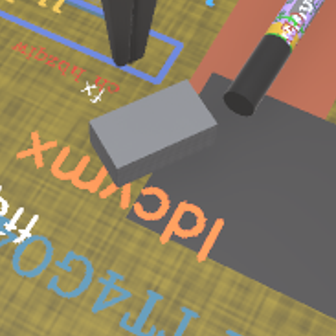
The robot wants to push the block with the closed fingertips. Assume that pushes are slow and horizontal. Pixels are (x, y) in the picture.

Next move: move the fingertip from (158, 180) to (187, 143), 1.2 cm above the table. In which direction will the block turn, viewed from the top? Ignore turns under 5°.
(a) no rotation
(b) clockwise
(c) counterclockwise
c
